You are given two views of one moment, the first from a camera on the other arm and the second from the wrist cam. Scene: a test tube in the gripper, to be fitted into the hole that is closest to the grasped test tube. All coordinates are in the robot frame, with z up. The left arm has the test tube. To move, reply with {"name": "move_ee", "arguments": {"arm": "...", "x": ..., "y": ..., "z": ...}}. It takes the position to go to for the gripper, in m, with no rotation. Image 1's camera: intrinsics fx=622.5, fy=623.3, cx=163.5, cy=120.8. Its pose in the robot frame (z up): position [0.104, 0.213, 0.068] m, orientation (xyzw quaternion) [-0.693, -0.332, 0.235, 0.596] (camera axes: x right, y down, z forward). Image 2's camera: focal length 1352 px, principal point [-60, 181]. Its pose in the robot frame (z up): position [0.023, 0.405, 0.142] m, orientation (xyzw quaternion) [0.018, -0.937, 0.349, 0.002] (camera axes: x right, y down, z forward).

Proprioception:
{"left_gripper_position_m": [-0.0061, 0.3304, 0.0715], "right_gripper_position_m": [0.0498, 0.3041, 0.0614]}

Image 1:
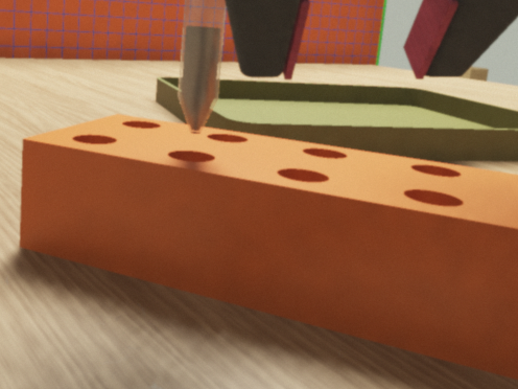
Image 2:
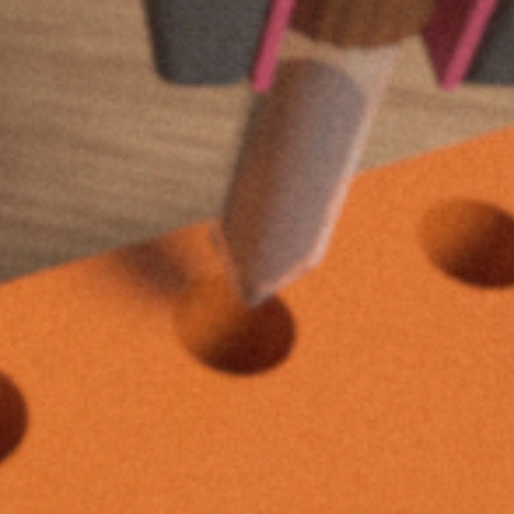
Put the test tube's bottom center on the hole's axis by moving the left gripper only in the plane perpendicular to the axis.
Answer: {"name": "move_ee", "arguments": {"arm": "left", "x": -0.0061, "y": 0.3296, "z": 0.0715}}

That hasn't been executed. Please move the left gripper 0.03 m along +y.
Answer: {"name": "move_ee", "arguments": {"arm": "left", "x": -0.0061, "y": 0.3604, "z": 0.0715}}
